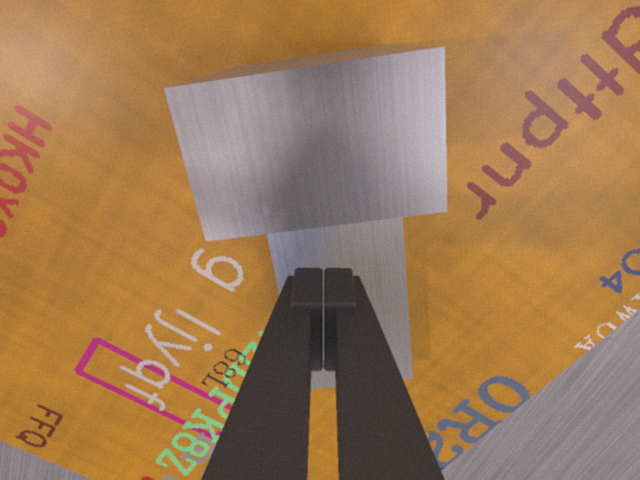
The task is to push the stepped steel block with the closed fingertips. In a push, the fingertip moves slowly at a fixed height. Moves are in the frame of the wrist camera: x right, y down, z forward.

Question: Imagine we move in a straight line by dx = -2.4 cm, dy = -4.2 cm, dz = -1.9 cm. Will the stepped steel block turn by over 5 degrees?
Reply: Yes
